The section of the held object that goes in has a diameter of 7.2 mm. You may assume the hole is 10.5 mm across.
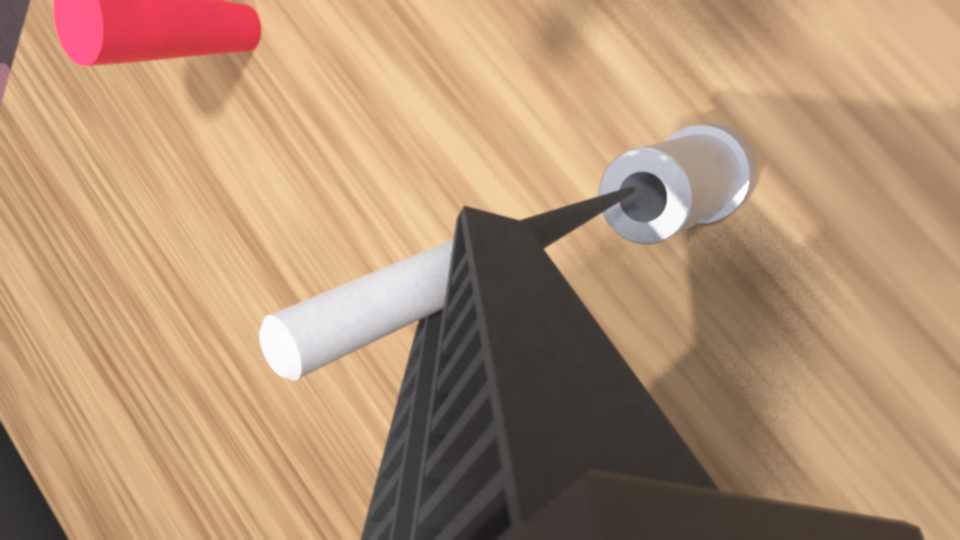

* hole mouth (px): (642, 197)
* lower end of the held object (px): (632, 189)
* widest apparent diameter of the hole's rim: 51 px
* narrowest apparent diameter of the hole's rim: 48 px
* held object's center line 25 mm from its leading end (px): (545, 228)
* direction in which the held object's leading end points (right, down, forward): [0.71, -0.33, 0.62]
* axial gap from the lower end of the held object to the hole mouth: 12.0 mm
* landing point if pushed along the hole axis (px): (655, 181)
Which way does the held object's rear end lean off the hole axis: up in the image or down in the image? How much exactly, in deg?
3° down
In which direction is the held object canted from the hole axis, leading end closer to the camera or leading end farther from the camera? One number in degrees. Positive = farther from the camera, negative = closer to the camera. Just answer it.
-14
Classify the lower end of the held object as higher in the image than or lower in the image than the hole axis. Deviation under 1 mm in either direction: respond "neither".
higher
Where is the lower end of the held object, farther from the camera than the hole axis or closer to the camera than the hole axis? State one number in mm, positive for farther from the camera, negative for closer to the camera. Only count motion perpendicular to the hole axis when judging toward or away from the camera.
-3.7
